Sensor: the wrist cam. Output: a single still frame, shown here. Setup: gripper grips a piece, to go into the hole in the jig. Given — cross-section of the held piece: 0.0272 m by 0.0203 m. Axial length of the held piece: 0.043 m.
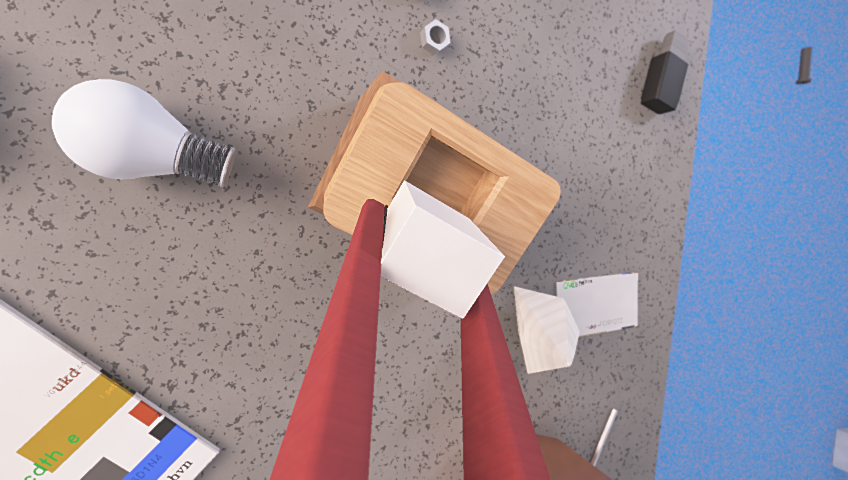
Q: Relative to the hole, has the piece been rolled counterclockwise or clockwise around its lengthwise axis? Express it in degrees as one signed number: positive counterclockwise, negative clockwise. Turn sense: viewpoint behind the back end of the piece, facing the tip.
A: -1
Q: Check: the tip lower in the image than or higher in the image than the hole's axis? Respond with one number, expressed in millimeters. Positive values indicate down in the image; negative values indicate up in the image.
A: 10.8
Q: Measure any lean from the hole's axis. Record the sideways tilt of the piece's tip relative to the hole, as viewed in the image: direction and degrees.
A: Right, 6°
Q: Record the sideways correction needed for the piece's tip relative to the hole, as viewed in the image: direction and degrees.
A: Left, 6°
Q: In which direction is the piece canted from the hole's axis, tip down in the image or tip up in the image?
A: Down
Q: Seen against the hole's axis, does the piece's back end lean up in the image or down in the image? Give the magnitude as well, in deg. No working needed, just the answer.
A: 4° up
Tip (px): (422, 223)
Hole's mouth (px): (451, 187)
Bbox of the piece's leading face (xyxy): [375, 180, 468, 264]
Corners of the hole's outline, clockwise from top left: (433, 135), (502, 178), (468, 233), (398, 197)
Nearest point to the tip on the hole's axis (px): (457, 192)
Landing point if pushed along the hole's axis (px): (418, 217)
